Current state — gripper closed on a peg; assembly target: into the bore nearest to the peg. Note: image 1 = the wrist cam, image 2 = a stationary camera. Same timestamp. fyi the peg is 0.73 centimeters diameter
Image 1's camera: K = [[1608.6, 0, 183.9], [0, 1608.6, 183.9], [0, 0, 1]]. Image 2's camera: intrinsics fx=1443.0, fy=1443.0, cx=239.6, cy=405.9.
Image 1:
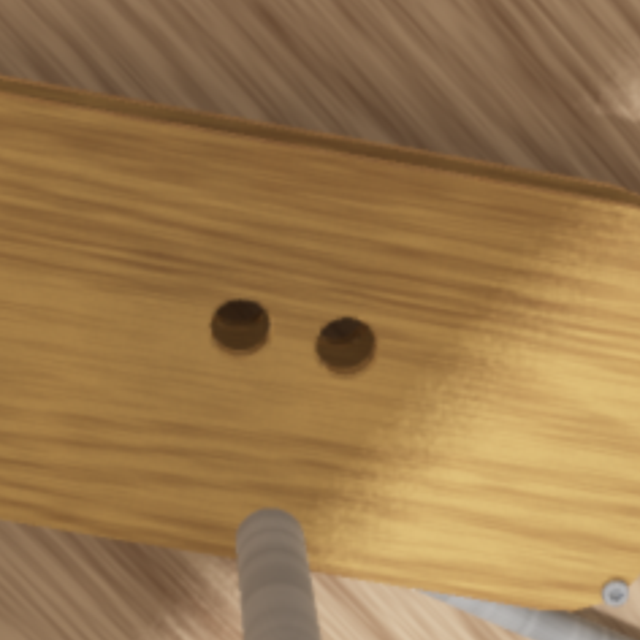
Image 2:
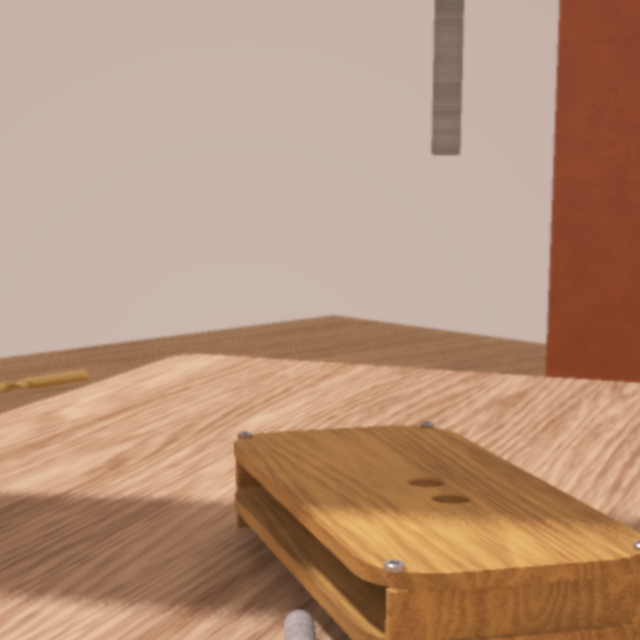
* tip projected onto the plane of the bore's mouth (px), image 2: (438, 480)
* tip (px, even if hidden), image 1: (269, 538)
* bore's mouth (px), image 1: (240, 329)
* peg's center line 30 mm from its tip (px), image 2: (448, 32)
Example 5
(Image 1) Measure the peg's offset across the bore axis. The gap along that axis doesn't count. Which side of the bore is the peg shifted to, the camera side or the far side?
The camera side, 3 mm.
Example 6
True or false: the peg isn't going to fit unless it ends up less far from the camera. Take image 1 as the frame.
False
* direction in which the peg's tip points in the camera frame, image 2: [0.00, 0.98, 0.19]
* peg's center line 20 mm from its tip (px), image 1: (280, 629)
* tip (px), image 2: (445, 155)
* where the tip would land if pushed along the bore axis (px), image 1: (242, 308)
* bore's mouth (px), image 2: (426, 481)
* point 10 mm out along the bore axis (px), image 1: (243, 349)
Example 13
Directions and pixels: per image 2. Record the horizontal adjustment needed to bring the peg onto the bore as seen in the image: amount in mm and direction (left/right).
3 mm left
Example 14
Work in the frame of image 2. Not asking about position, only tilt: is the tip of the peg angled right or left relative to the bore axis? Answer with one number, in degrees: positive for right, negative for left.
0
